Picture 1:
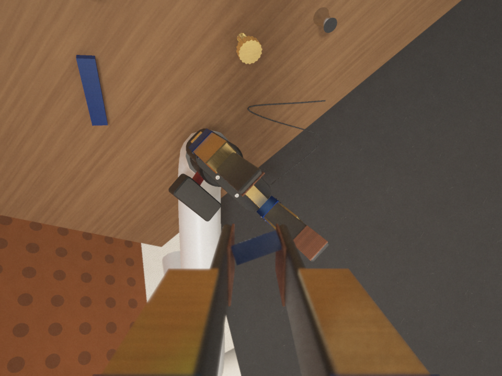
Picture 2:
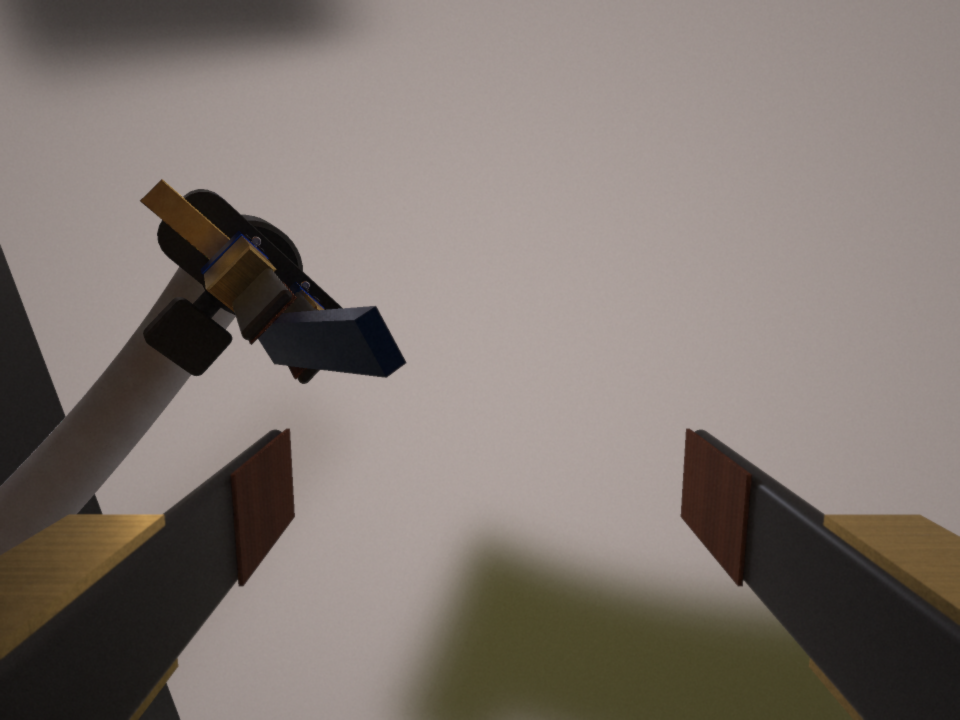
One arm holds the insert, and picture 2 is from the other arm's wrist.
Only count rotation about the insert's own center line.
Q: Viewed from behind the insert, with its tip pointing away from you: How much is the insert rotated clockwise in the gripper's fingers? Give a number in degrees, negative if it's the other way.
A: -19.3
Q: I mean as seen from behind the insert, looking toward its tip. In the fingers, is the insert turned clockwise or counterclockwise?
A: Counterclockwise
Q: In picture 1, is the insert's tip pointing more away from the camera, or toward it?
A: Away
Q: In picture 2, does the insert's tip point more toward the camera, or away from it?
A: Toward
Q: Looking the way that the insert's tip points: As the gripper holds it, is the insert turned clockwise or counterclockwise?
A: Counterclockwise
